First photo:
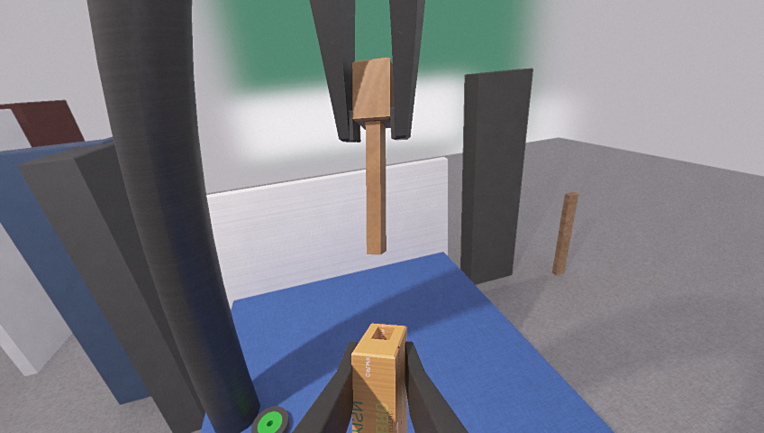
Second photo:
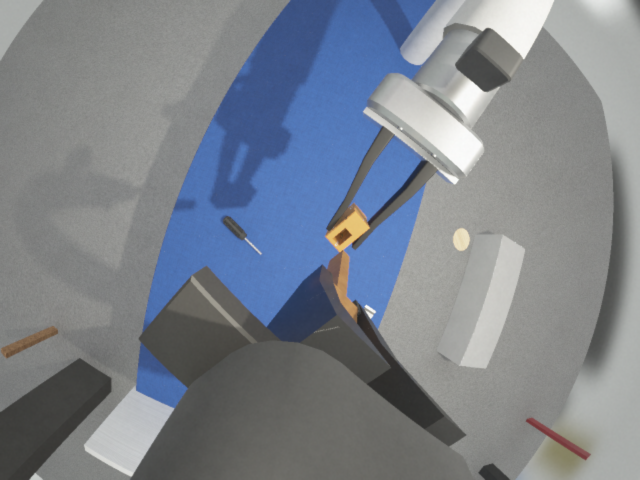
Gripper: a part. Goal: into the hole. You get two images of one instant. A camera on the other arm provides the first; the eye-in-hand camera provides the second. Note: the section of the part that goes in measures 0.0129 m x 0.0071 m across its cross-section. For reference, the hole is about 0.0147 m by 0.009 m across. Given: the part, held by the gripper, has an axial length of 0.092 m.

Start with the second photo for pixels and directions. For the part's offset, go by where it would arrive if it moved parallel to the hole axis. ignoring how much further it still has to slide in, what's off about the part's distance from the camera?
it's too far
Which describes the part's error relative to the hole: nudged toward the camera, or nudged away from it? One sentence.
It's nudged away from the camera.
